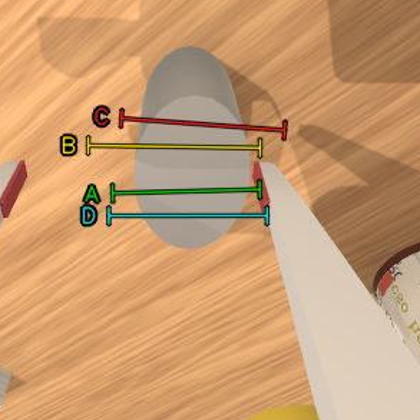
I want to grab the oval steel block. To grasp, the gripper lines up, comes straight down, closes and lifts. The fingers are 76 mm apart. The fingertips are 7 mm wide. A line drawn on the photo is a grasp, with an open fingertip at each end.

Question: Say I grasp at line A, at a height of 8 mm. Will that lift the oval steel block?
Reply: No
